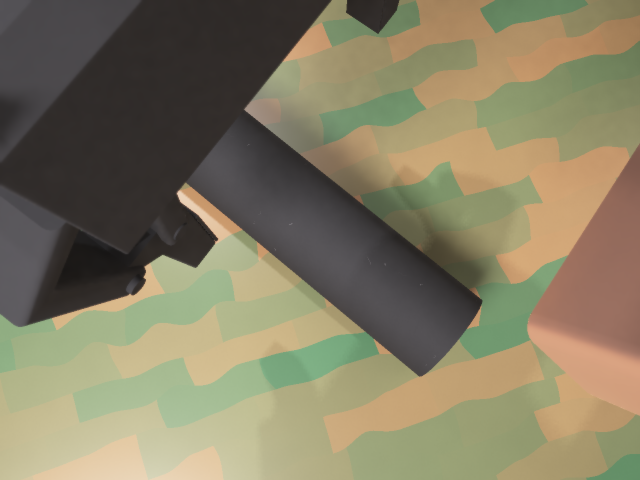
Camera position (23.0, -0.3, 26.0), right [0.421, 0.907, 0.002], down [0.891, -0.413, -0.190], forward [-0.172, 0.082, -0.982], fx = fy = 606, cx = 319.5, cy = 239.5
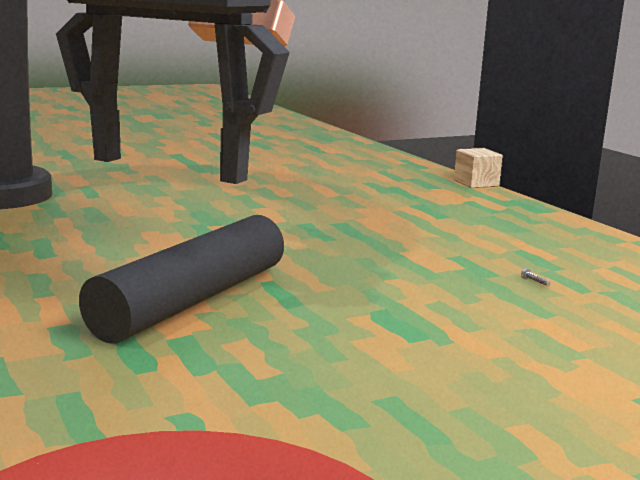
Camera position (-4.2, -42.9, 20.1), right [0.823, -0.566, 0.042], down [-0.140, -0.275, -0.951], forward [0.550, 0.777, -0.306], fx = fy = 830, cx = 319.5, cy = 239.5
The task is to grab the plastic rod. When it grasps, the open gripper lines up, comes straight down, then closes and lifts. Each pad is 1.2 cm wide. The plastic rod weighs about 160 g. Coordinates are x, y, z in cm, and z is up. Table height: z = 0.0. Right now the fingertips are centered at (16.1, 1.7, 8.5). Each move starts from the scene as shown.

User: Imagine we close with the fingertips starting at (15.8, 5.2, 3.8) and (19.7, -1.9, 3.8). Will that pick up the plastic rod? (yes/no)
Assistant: no

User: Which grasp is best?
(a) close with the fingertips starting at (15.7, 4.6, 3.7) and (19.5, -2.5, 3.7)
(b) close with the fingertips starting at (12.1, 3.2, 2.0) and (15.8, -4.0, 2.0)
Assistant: (b)

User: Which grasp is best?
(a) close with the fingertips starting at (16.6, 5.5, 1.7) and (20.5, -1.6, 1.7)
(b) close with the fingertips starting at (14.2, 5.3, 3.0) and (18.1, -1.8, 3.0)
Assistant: (a)

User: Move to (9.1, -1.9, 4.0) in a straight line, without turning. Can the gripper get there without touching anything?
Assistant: Yes

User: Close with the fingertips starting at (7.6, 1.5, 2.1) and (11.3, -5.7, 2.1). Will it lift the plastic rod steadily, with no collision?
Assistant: No.

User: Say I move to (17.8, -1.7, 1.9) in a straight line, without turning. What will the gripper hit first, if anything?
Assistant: The plastic rod

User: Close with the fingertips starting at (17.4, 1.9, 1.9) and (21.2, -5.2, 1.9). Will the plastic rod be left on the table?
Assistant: Yes

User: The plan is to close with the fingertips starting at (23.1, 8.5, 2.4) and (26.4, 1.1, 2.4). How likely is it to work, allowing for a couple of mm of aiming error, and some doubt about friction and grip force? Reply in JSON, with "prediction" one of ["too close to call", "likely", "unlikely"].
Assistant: {"prediction": "too close to call"}

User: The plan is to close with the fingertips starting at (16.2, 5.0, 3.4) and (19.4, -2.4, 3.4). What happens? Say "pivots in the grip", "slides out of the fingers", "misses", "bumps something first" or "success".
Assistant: slides out of the fingers

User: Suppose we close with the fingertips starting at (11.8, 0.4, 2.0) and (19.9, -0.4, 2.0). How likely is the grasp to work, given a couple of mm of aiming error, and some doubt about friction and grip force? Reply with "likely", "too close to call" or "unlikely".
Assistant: unlikely
